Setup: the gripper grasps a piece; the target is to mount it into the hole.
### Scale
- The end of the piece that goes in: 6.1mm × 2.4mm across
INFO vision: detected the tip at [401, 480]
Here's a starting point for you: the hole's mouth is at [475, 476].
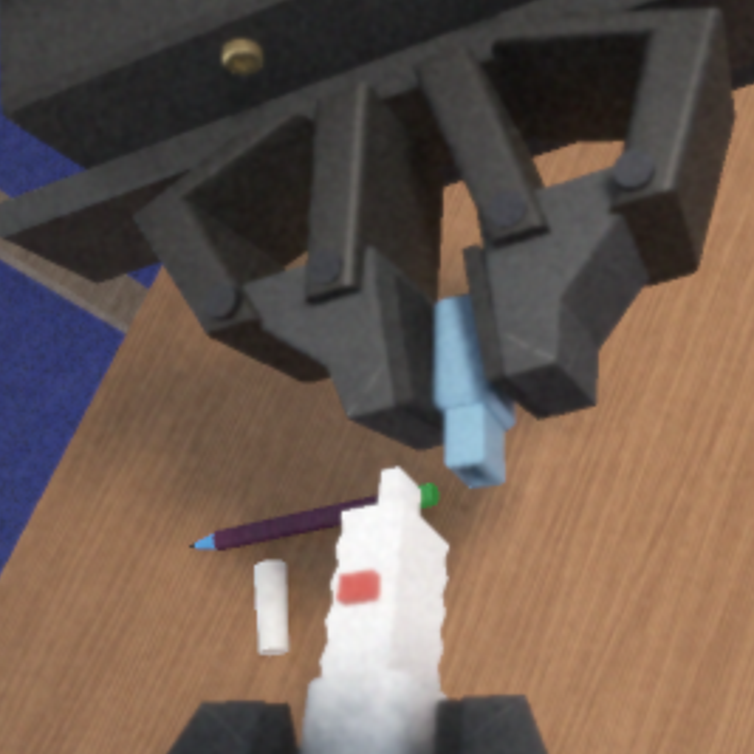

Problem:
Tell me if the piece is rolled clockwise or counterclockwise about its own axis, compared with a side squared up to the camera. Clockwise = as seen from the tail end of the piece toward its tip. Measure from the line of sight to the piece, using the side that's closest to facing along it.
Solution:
Counterclockwise
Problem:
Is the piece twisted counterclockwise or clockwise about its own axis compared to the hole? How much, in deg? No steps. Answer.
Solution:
4° counterclockwise
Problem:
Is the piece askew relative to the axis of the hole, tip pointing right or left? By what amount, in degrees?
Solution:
3° right
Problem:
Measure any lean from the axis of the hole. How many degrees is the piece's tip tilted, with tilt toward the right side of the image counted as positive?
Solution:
3°
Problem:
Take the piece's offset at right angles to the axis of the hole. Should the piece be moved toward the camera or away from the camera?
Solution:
away from the camera
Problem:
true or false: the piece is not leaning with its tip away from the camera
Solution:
false
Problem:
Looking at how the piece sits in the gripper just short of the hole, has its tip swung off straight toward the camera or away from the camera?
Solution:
Its tip has swung 9° away from the camera.
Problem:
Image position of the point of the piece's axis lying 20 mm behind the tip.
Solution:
[386, 636]
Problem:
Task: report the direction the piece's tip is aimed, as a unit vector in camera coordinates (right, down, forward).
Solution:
[0.02, -0.83, 0.56]
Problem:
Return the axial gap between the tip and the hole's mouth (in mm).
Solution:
1
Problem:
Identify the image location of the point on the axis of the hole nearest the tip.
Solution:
[475, 485]
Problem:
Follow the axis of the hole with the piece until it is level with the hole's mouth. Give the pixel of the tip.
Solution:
[402, 470]
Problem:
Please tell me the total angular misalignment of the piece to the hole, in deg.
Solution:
10
